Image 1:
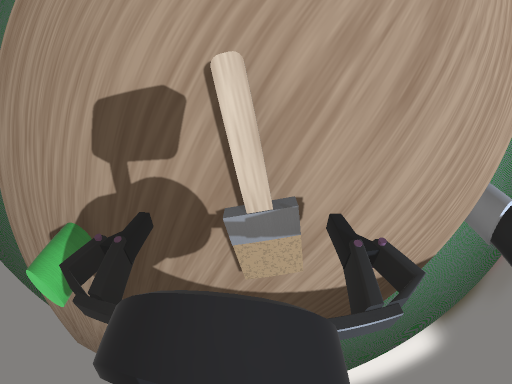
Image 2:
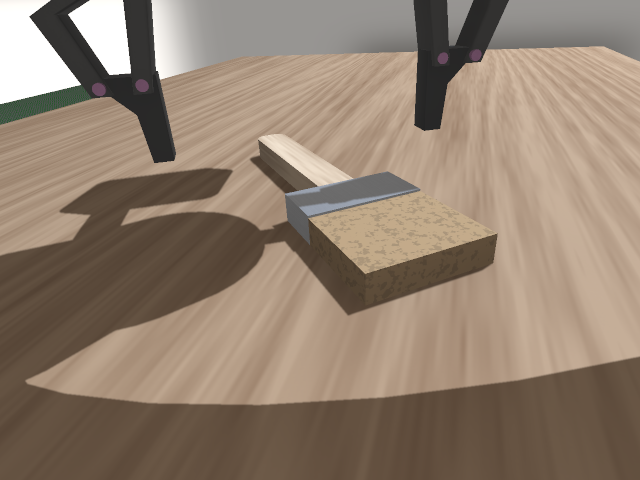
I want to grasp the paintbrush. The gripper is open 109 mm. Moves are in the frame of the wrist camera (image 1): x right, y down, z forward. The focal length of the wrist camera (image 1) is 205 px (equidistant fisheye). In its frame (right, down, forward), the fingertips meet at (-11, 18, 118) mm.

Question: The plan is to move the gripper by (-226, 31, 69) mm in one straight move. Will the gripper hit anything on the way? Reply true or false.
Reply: true

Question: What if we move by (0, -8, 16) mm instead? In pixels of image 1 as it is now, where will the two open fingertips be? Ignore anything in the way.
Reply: (162, 205) and (319, 206)

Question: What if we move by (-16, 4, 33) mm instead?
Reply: (153, 219) and (292, 221)

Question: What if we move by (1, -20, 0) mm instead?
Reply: (152, 187) and (329, 187)
